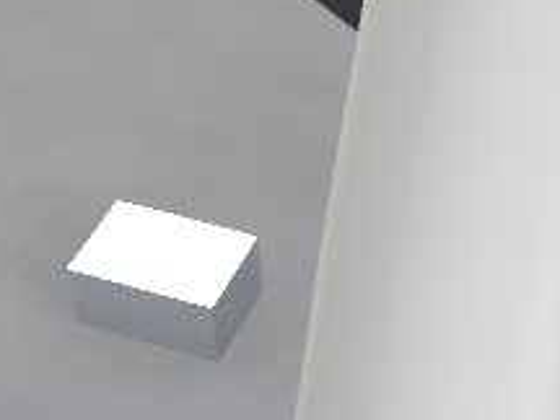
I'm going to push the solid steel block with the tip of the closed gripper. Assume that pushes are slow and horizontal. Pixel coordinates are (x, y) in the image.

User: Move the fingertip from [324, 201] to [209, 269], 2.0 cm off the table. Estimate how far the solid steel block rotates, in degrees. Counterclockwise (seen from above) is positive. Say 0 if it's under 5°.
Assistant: -28

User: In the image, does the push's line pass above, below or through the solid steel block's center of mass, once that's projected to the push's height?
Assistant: Below it

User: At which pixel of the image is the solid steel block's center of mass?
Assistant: [167, 280]

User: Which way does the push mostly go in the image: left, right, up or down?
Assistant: left
